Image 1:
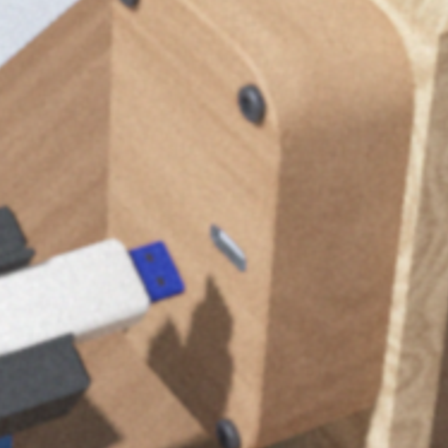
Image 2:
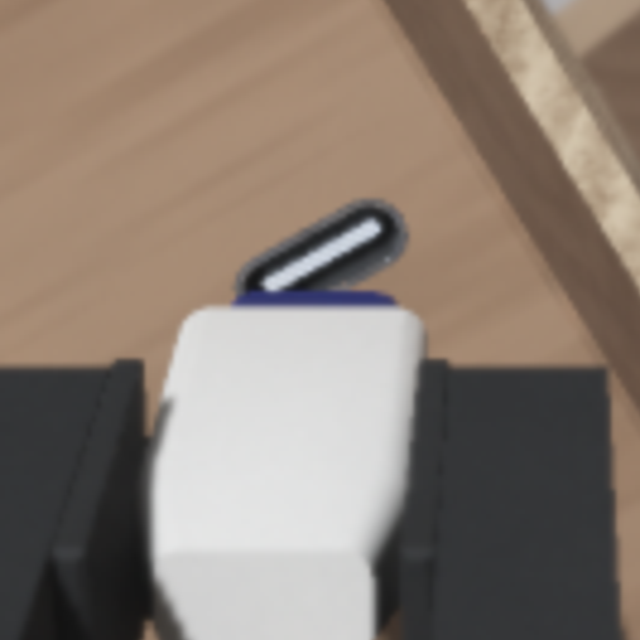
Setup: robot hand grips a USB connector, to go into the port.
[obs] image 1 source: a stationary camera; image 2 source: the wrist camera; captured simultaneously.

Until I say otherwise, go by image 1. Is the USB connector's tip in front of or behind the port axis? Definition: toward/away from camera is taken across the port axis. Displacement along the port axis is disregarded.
in front
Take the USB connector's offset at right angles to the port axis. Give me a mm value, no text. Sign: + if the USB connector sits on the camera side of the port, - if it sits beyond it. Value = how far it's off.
0.9
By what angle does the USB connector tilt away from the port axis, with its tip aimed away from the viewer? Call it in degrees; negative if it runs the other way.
1
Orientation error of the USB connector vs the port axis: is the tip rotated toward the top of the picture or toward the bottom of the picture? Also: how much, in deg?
down, 1°
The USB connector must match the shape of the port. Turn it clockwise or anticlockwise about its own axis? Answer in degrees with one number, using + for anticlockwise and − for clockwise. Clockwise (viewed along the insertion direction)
30
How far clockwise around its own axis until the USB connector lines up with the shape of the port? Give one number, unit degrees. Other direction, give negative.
-30
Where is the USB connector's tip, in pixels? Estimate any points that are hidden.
(172, 266)
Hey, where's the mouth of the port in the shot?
(228, 247)
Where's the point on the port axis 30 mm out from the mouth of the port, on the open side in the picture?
(38, 313)
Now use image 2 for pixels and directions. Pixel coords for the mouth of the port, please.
(320, 262)
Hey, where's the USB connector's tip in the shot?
(315, 314)
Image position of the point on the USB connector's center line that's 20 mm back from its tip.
(285, 479)
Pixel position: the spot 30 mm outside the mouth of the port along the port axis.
(286, 515)
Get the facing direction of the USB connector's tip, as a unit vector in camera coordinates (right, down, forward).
[0.00, -0.40, 0.92]
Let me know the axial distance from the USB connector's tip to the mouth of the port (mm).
9.3 mm
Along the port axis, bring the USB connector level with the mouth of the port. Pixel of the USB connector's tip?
(324, 245)
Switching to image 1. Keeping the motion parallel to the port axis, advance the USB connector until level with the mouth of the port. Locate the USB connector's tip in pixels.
(230, 246)
